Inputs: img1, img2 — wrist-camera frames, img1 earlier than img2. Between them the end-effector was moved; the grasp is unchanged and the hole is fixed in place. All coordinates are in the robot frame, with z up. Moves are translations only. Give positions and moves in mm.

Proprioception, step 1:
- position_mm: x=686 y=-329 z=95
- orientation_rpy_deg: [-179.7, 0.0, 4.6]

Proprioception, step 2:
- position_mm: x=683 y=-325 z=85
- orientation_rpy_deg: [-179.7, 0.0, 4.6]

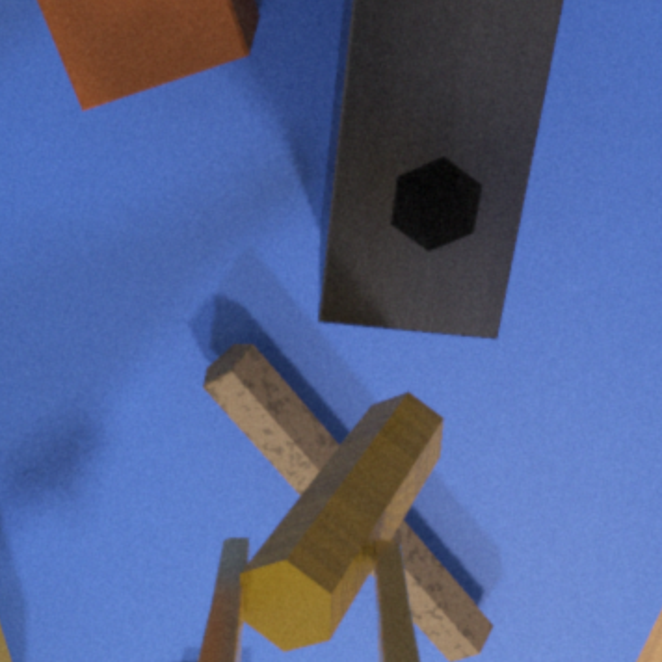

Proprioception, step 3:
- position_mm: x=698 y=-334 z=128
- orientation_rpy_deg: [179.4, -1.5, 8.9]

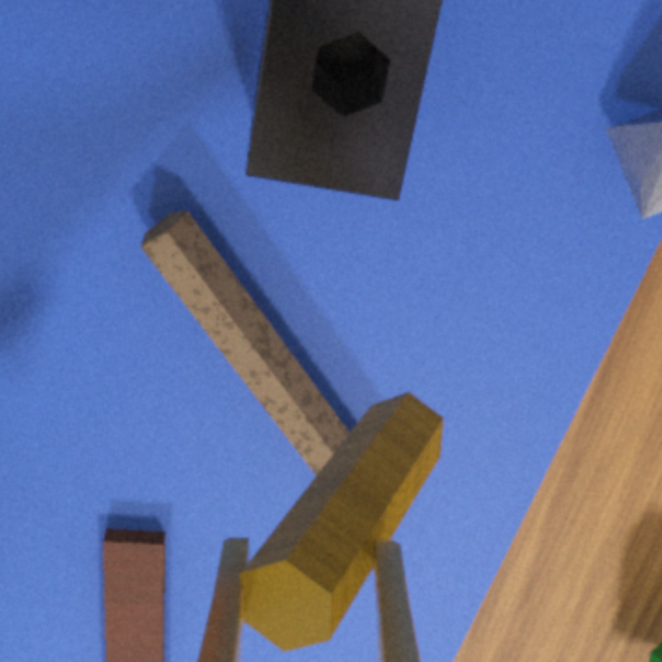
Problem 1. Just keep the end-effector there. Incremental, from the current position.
x=0 y=0 z=0
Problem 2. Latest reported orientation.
[179.4, -1.5, 8.9]
